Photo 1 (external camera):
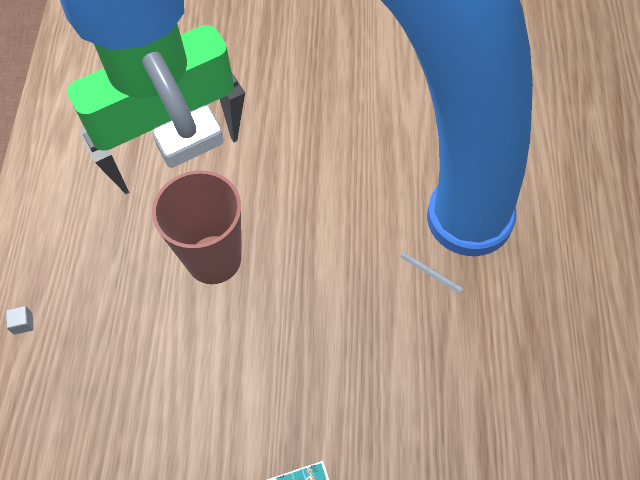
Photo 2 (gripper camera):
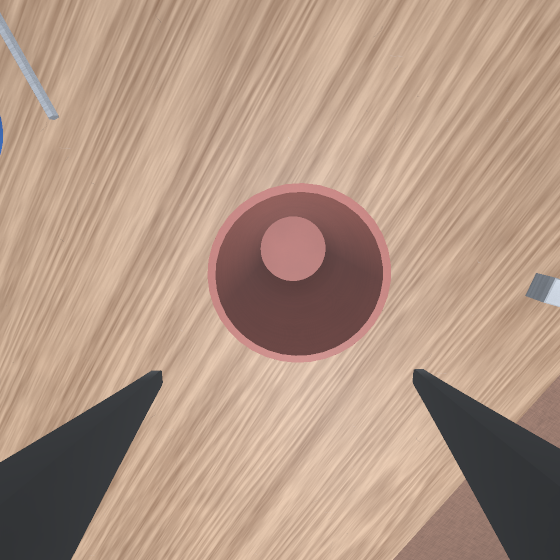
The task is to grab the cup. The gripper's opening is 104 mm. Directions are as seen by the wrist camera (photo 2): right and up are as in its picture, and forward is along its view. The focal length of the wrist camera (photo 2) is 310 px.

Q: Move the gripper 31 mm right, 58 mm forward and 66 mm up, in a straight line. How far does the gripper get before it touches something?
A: About 56 mm

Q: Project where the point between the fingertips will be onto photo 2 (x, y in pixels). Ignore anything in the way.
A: (335, 235)

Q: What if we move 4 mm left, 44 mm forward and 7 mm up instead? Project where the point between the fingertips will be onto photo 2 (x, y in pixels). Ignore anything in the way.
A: (277, 339)

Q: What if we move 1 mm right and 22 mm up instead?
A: (290, 323)
